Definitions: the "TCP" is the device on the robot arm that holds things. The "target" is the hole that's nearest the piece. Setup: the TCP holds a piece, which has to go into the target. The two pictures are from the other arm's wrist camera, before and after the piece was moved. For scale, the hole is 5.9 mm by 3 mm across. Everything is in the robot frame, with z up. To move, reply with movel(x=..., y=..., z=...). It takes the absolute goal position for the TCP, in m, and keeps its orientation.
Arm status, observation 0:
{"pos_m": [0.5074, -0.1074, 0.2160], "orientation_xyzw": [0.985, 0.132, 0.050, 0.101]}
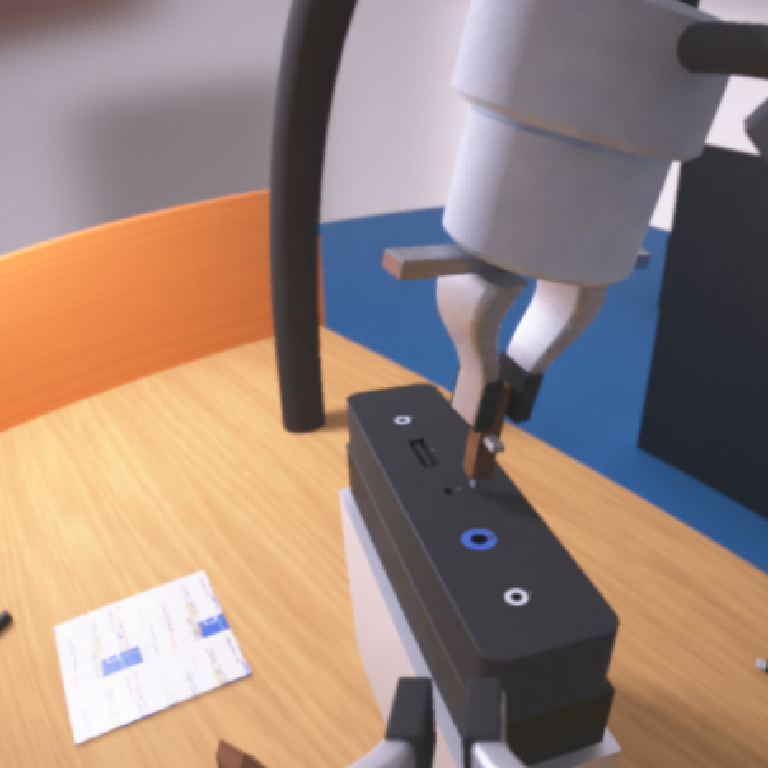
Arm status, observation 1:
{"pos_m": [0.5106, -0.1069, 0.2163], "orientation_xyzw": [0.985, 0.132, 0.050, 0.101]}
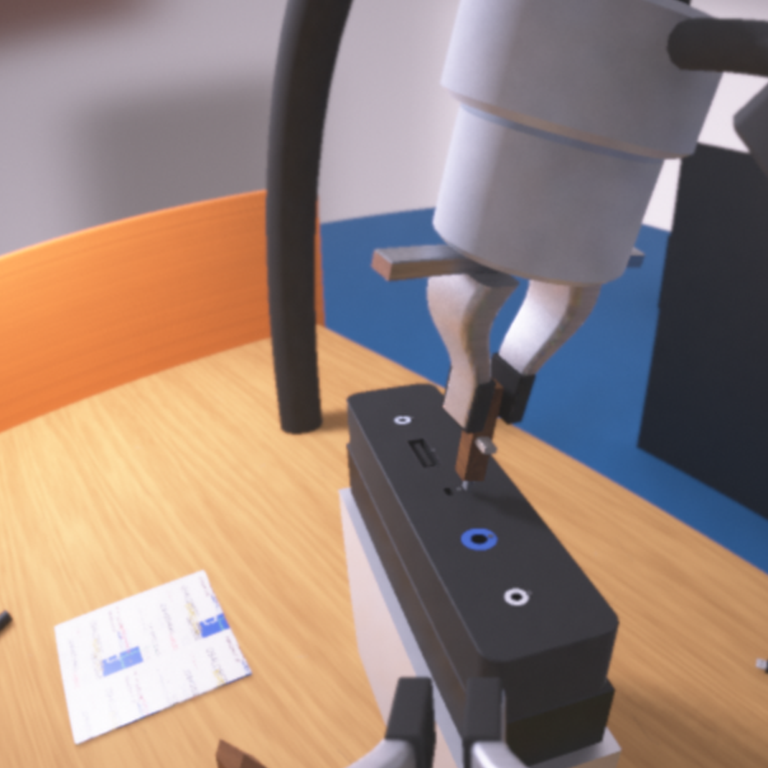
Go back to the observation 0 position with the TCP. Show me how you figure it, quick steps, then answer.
Now at [0.5106, -0.1069, 0.2163]
Move by [-0.0032, -0.0005, -0.0003]
x: 0.5106 - 0.0032 = 0.5074
y: -0.1069 - 0.0005 = -0.1074
z: 0.2163 - 0.0003 = 0.2160
=> movel(x=0.5074, y=-0.1074, z=0.2160)
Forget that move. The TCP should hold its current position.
movel(x=0.5106, y=-0.1069, z=0.2163)
